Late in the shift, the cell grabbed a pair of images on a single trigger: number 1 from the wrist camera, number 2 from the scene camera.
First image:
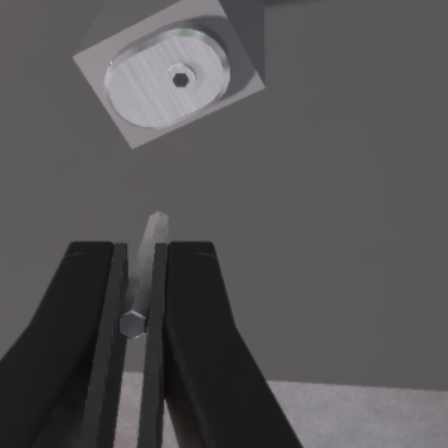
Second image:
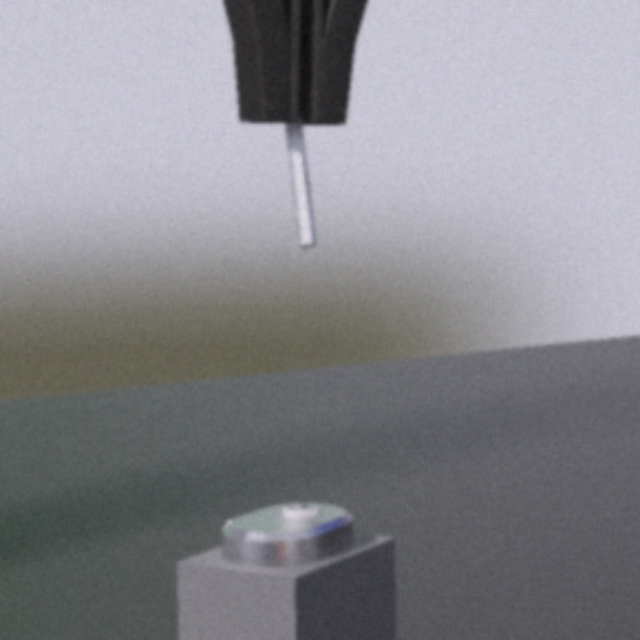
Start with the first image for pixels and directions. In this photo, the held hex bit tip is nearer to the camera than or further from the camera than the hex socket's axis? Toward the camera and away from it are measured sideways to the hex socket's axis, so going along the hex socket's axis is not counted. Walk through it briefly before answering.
The first image: tip at (159, 221), hex socket at (180, 80)
The second image: tip at (307, 246), hex socket at (300, 506)
Let g be the gap along the axis, d the offset away from the first image's camera, and s the offset to the right in the first image
s ≈ 1.8 mm
In the first image it looks 23.2 mm out along the axis: 0.4 g + 0.92 d - 0.01 s = 23.2
In the second image it looks 51.3 mm out along the axis: 0.98 g - 0.21 d + 0.06 s = 51.3
Solving: g = 52.7 mm, d = 2.3 mm
Final answer: further
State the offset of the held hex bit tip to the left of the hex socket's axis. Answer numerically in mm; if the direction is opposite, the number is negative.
-1.8
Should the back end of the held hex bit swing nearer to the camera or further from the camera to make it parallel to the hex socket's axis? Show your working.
If it were straight, the held hex bit would be seen about 35° from end-on
It's seen about 18° from end-on
Its back end leans 35 - 18 = 17° nearer to the camera, so its tip points further from the camera
Final answer: further
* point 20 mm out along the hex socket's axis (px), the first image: (171, 119)
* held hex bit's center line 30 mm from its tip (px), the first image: (140, 292)
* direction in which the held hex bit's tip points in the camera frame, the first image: [0.03, -0.20, 0.98]
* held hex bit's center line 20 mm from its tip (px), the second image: (296, 148)
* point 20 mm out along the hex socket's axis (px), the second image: (298, 408)
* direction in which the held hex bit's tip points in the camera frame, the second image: [0.13, 0.98, -0.16]
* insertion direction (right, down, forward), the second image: [0.01, 0.99, 0.10]
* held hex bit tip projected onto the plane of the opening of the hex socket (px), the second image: (311, 507)
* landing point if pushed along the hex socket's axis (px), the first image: (186, 90)
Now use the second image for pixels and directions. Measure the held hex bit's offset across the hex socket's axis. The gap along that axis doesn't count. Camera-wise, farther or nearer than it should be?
Nearer
